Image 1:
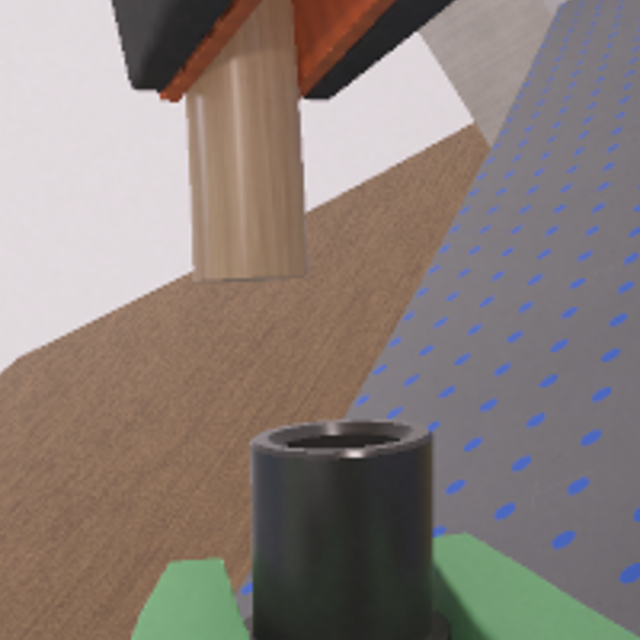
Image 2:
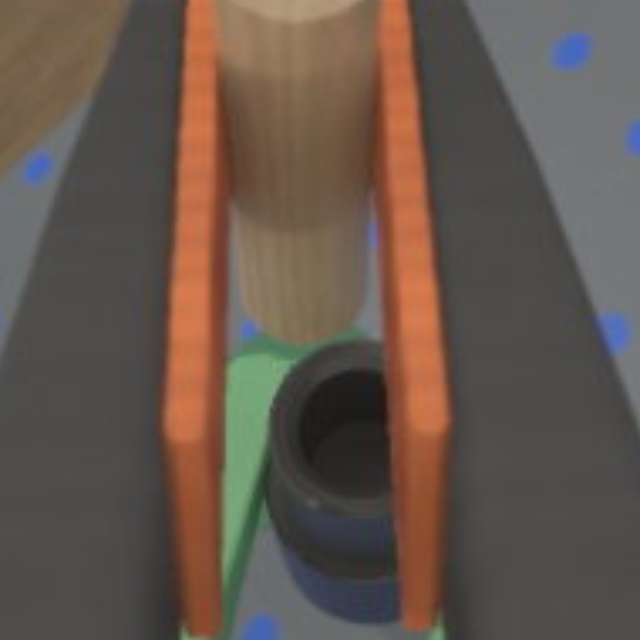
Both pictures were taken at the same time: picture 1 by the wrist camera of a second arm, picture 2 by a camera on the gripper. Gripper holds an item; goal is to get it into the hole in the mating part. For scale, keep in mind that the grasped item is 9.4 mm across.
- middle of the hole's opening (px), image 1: (341, 434)
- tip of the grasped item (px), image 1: (251, 279)
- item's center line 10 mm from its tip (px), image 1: (245, 156)
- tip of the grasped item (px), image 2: (304, 285)
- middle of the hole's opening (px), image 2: (359, 425)
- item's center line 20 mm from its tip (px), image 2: (301, 152)
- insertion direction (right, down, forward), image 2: [0.01, 0.45, 0.89]
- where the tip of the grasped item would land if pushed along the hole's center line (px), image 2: (313, 341)
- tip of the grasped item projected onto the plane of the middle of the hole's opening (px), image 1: (257, 429)
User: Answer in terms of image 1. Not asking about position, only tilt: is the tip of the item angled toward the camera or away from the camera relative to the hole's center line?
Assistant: toward
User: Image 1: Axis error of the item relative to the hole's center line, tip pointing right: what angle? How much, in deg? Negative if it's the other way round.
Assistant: 0
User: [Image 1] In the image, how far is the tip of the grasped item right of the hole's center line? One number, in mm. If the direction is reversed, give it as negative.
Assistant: -6.7
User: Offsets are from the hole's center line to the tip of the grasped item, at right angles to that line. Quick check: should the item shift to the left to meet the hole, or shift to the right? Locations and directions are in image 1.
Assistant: It should shift to the right.
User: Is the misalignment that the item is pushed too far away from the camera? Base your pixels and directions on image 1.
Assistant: Yes
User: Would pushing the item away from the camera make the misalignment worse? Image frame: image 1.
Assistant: Yes
